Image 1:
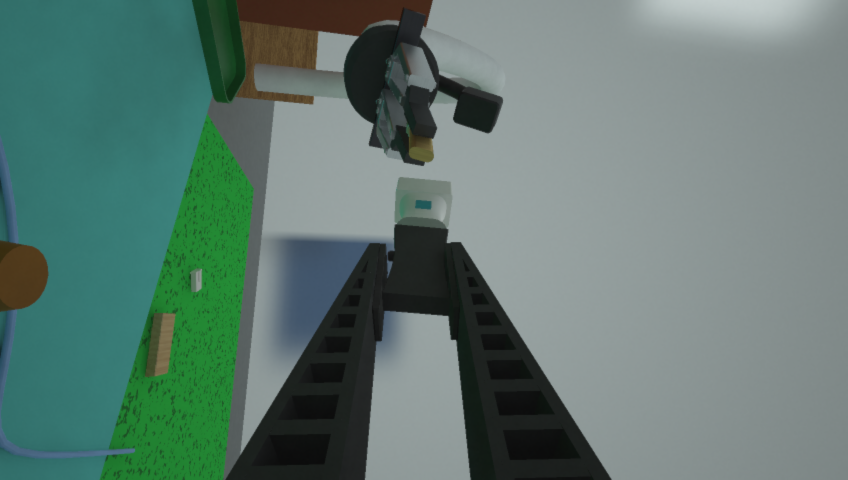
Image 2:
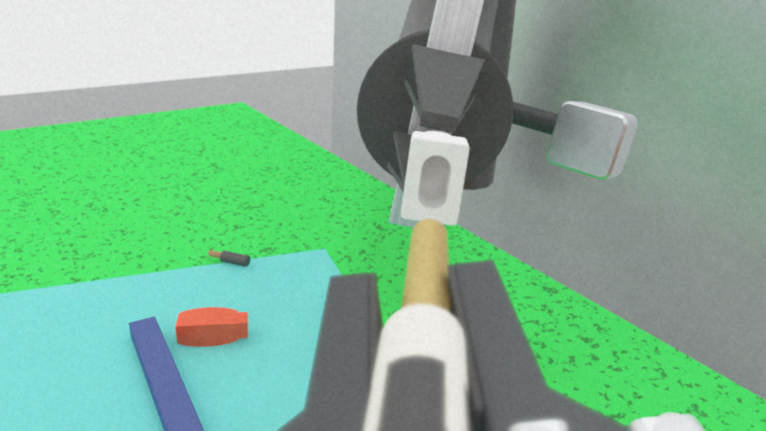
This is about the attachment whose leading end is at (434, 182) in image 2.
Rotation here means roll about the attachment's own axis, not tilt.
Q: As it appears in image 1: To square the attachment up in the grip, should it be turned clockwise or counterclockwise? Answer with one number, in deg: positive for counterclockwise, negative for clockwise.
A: +5
